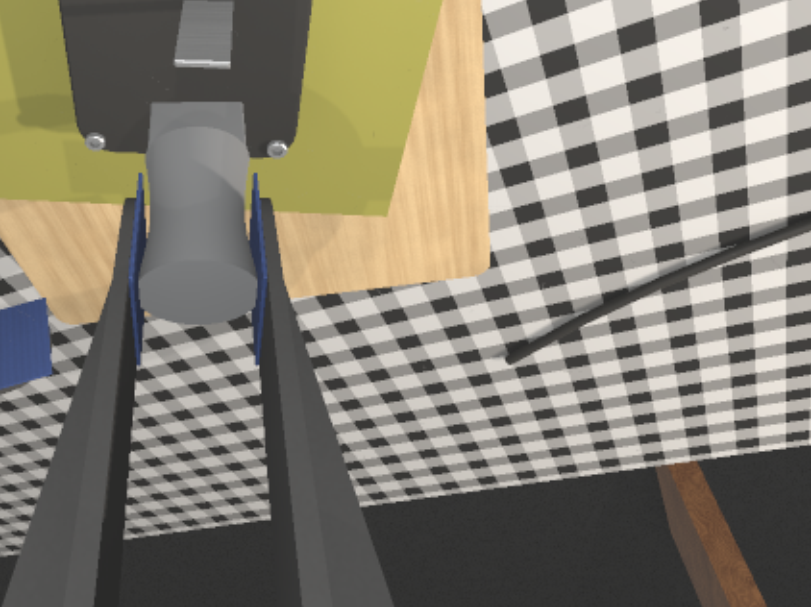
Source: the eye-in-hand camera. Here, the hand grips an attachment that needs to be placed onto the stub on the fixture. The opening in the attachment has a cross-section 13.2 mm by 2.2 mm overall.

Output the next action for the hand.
Swing the attachment's rear end 4° left, pivoting on its leading end. Then push it straight on.

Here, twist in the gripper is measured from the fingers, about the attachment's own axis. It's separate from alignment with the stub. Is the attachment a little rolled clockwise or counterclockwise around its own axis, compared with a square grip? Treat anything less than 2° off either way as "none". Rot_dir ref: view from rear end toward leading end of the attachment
none

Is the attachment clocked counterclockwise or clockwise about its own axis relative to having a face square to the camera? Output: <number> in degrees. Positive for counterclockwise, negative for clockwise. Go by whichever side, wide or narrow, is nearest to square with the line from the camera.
0
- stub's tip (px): (202, 65)
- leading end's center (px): (197, 116)
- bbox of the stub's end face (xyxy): [176, 62, 228, 68]
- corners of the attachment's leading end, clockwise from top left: (151, 101), (242, 101), (241, 130), (152, 130)
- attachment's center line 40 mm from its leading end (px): (197, 267)
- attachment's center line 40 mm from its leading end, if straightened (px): (181, 267)
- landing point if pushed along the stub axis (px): (202, 65)
